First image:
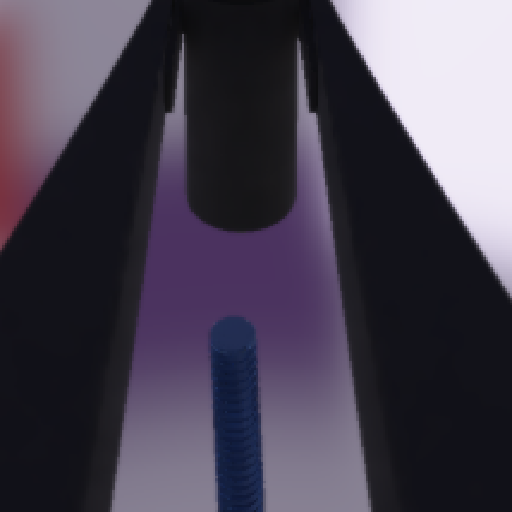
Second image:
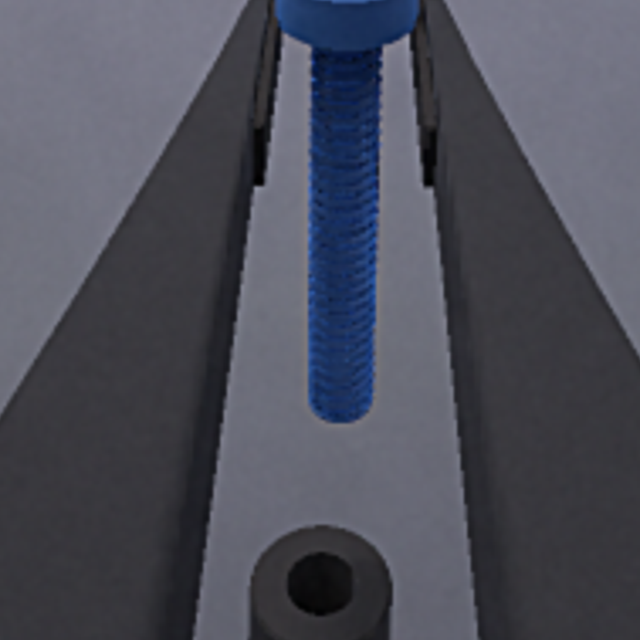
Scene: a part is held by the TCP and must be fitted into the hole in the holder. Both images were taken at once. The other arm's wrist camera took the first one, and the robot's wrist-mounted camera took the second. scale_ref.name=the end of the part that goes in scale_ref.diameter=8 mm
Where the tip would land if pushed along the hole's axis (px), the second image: (333, 584)
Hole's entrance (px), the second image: (321, 583)
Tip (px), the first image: (232, 332)
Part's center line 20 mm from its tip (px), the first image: (238, 446)
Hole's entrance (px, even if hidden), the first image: (241, 193)

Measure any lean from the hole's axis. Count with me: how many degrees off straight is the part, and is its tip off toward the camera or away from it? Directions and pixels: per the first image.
6 degrees, away from the camera.

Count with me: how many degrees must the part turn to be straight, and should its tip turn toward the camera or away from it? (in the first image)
6 degrees, toward the camera.
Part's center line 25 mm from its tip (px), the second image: (343, 215)
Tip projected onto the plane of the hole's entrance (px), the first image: (232, 195)
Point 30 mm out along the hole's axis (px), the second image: (329, 358)
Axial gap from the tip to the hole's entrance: 25 mm
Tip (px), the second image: (340, 398)

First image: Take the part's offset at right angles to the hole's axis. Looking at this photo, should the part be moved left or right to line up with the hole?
It should be moved right.

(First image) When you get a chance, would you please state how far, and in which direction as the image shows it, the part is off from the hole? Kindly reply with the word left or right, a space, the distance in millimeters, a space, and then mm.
left 1 mm
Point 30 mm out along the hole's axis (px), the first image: (241, 356)
